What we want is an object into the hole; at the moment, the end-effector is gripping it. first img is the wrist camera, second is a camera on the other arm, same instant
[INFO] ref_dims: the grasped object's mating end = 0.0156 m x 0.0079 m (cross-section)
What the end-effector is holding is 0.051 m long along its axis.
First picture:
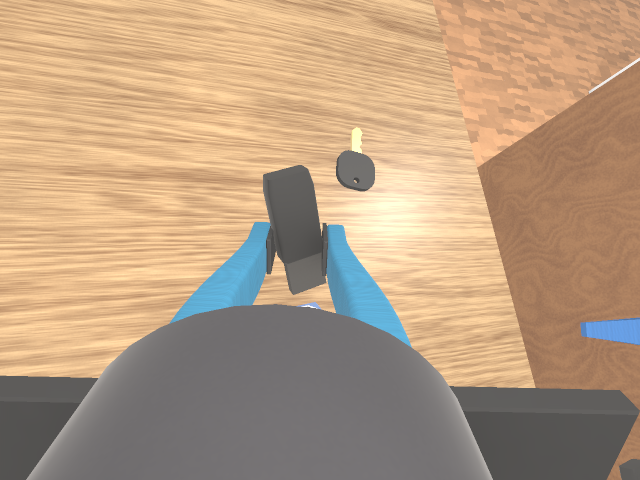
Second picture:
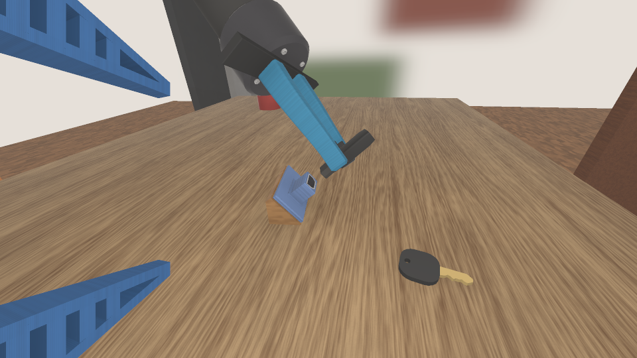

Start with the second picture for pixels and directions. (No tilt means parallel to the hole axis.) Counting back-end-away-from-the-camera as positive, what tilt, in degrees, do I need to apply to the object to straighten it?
-11 degrees

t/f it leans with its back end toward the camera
false

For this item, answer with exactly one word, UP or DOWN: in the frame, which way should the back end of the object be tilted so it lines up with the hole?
DOWN

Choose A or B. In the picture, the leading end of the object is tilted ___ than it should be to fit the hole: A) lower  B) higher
A

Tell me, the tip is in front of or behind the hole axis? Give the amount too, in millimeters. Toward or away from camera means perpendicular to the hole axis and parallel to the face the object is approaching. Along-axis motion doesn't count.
in front, 2.3 mm

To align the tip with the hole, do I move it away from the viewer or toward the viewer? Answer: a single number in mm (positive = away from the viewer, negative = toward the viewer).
2.3

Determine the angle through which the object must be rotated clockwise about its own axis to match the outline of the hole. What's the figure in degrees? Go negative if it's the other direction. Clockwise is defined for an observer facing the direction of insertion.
-2
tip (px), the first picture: (306, 284)
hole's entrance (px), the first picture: (300, 313)
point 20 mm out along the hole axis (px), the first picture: (301, 274)
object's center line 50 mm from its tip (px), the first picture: (286, 175)
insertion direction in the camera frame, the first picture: [-0.04, 0.92, 0.39]
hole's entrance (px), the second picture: (311, 181)
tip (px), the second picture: (322, 173)
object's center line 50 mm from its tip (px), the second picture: (368, 135)
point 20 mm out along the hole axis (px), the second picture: (328, 169)
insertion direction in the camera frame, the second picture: [-0.74, 0.55, 0.39]
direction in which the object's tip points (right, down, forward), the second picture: [-0.75, 0.63, 0.21]
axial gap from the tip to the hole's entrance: 14.8 mm
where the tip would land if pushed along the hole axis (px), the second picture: (310, 182)
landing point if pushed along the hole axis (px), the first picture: (305, 313)
